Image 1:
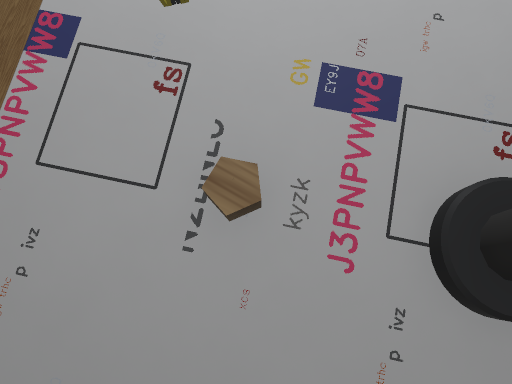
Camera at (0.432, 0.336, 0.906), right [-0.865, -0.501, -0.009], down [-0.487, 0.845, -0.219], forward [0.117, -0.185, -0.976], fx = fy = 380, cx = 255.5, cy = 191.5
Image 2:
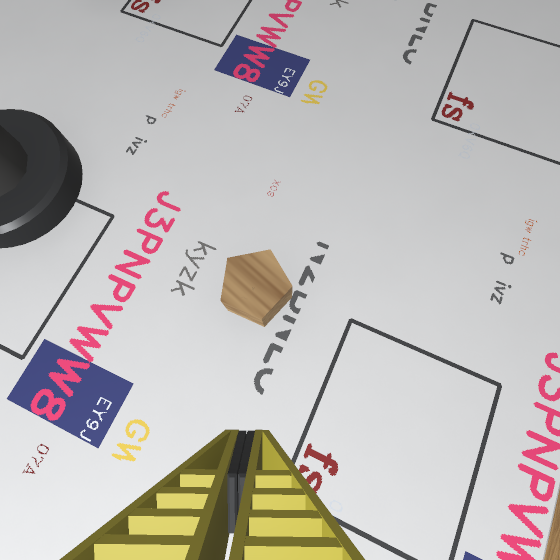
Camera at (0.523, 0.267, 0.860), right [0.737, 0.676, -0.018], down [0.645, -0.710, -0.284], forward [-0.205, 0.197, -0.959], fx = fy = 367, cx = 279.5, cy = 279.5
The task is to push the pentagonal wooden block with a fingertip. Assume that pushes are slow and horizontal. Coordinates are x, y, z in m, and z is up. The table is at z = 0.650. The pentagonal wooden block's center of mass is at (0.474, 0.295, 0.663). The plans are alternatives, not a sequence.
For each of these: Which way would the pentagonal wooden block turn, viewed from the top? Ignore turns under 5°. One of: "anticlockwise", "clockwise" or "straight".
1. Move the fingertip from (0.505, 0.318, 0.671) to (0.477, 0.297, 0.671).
straight
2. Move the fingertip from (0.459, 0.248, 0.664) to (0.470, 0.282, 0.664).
straight
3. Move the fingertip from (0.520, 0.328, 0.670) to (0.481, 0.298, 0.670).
straight
